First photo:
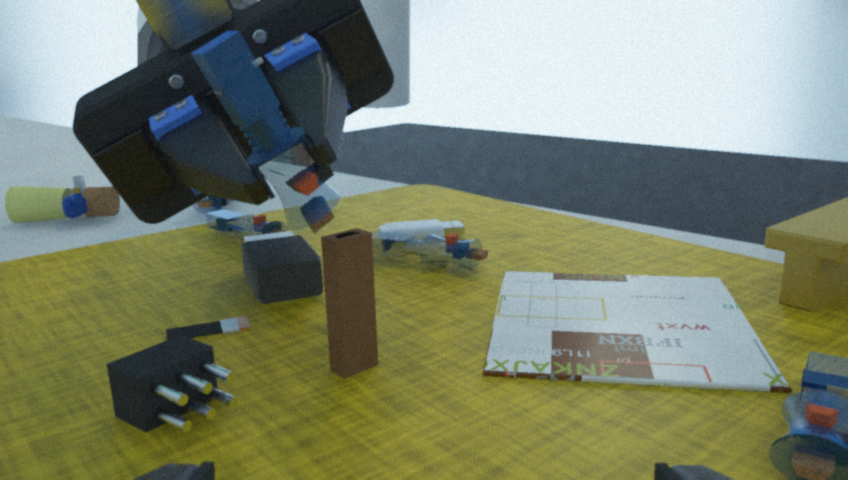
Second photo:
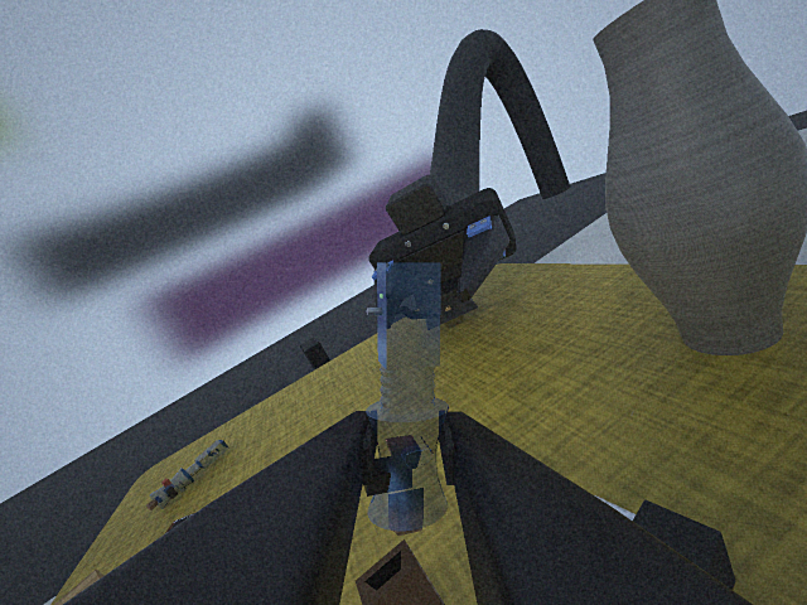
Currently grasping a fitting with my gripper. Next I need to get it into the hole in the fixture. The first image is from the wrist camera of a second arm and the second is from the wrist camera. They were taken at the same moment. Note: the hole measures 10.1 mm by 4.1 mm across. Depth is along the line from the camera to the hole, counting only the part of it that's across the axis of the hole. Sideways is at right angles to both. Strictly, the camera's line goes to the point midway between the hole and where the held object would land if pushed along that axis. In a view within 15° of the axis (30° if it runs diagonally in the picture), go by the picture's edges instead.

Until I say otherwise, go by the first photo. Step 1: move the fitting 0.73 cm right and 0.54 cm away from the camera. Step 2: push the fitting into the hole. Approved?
Not yet. Tilt the fitting's rear end 23° right and 15° away from the camera, pivoting on its leading end. Roll it 6° counterclockwise, as seen from its rear end. Then make that move, and push it straight in.
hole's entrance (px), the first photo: (346, 234)
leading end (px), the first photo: (322, 224)
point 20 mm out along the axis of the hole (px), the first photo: (342, 171)
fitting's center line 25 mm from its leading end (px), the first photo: (282, 157)
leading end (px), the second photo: (408, 528)
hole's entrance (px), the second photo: (385, 572)
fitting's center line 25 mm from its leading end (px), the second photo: (408, 425)
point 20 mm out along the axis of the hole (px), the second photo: (343, 509)
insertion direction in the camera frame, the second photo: [0.44, 0.87, 0.25]
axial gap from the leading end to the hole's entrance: 0.50 cm
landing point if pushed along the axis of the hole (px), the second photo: (417, 543)
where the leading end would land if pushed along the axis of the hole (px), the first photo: (323, 240)
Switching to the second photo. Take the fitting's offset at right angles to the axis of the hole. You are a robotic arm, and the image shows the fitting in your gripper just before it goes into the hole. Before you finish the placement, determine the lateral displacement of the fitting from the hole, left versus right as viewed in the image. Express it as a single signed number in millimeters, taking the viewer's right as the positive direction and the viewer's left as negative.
+9.1 mm
